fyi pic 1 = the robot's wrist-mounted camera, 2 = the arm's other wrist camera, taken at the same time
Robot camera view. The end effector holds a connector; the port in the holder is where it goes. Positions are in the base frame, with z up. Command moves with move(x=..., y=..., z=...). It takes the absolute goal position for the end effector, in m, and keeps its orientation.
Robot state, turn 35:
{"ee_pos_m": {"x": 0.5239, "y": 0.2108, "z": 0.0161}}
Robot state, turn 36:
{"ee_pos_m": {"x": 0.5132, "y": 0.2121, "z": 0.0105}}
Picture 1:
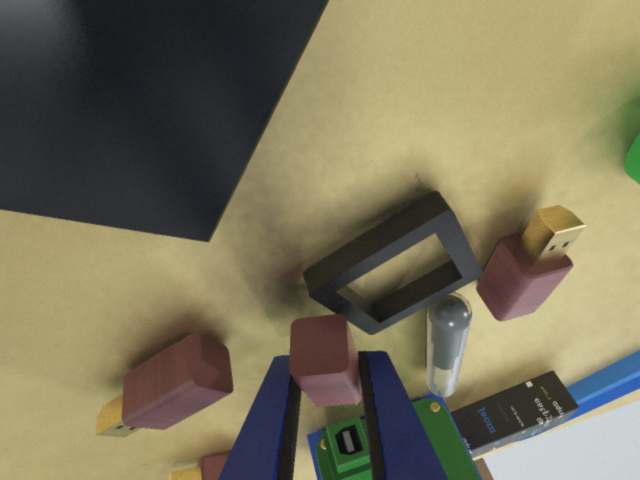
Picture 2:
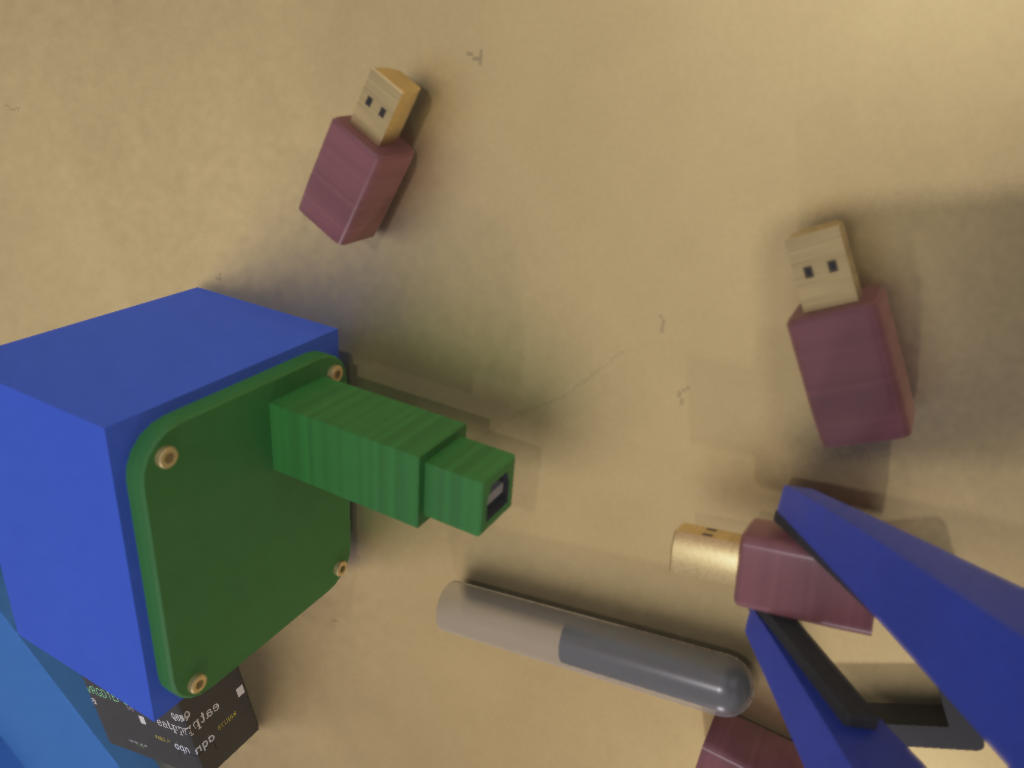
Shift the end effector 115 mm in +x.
move(x=0.6282, y=0.2121, z=0.0105)

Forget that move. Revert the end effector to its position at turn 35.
move(x=0.5239, y=0.2108, z=0.0161)
